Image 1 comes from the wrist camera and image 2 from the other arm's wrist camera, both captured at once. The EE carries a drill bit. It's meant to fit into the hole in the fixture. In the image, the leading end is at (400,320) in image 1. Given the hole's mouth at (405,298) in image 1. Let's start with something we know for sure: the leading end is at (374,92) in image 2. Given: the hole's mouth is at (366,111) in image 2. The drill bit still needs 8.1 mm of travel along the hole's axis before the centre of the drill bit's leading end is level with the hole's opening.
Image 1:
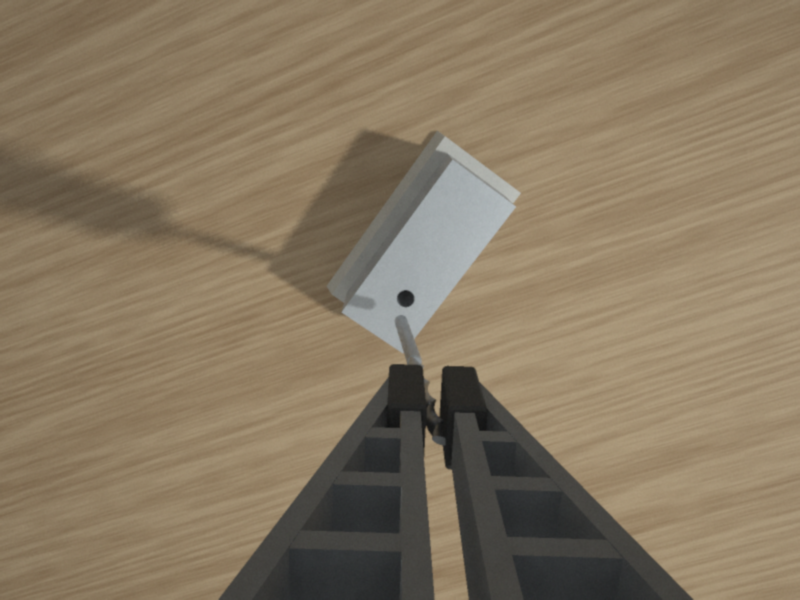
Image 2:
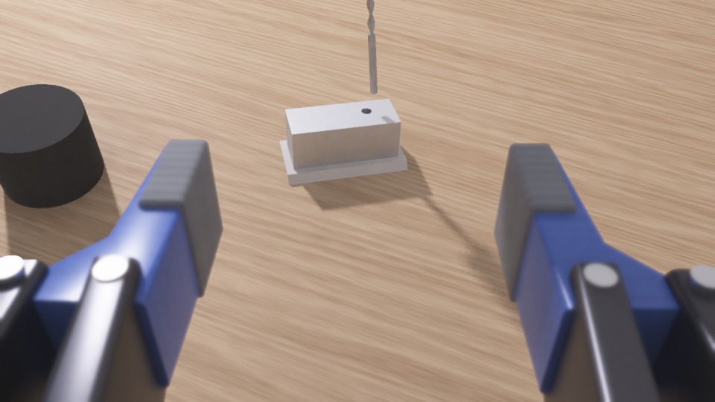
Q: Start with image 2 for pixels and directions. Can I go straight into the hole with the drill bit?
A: No. Tilt the drill bit's tail end 5 degrees right and 4 degrees towards the camera, pivoting on its leading end. Move the drill bit 3 mm left and 2 mm towards the camera. Then guide it straight in.

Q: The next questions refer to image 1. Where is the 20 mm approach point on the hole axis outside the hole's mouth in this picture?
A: (406,325)

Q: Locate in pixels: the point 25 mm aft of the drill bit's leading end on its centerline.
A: (414,361)

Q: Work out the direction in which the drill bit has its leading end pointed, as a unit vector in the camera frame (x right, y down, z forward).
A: [-0.11, -0.29, 0.95]

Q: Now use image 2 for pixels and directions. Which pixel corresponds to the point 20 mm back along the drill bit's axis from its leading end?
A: (372,46)

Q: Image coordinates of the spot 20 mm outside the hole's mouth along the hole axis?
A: (368,68)

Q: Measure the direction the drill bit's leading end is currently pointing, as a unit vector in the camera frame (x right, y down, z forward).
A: [0.05, 0.80, 0.60]

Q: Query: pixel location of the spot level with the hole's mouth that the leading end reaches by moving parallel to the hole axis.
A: (373,109)

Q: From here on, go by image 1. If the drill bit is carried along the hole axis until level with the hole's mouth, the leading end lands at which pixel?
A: (400,310)

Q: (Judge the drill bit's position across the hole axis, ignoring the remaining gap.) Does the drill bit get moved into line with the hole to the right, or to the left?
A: right

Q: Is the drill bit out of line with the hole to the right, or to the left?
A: left

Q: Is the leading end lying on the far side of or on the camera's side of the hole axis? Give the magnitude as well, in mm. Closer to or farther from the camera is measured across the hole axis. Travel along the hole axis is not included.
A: 3 mm to the far side

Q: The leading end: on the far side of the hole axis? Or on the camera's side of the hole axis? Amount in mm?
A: 3 mm to the far side
